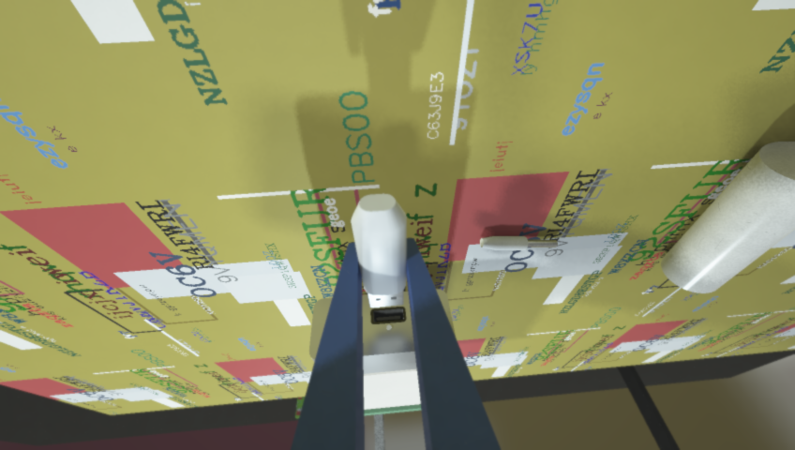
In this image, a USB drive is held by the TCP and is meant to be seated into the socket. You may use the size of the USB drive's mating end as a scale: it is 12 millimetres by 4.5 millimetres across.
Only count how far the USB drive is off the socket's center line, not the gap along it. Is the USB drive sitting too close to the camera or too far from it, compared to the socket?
Too close
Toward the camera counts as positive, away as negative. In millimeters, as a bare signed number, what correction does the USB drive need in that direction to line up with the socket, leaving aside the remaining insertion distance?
-2.1
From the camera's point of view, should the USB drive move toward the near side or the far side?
Toward the far side.
